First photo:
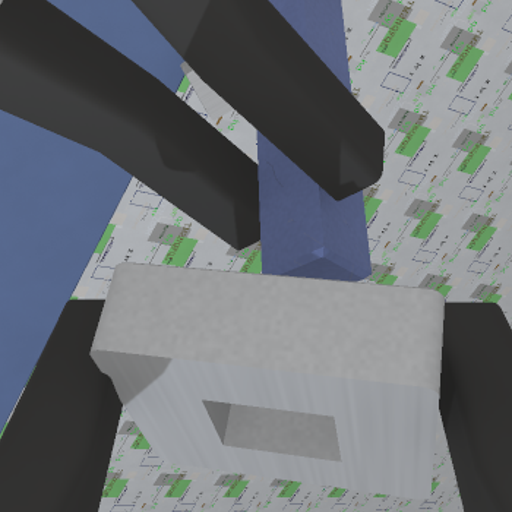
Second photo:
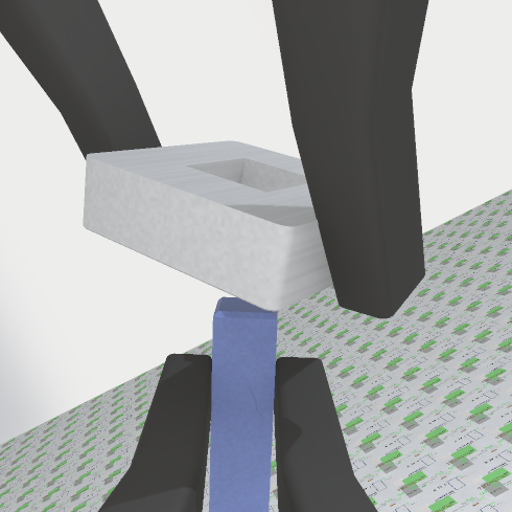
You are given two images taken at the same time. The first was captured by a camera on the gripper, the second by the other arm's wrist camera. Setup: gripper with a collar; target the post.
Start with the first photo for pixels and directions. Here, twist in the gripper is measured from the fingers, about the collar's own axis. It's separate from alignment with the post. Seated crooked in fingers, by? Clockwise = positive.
-6°

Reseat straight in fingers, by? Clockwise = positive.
+6°

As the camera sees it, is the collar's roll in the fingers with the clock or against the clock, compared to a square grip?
against the clock

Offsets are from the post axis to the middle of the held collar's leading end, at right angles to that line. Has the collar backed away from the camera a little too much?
No

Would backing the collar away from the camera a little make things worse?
No

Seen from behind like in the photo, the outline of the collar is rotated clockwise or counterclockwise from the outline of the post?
clockwise

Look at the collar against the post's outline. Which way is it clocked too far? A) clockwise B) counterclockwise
A

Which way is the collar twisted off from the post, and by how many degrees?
Clockwise, 34°

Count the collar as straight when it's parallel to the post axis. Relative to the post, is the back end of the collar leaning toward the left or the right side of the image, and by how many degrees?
Toward the left side, 11 degrees

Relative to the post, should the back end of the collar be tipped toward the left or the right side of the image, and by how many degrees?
Toward the right side, 11 degrees

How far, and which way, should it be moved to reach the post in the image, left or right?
4.6 mm right

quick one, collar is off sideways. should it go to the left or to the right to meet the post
to the right

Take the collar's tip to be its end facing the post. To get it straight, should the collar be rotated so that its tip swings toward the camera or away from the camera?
Toward the camera
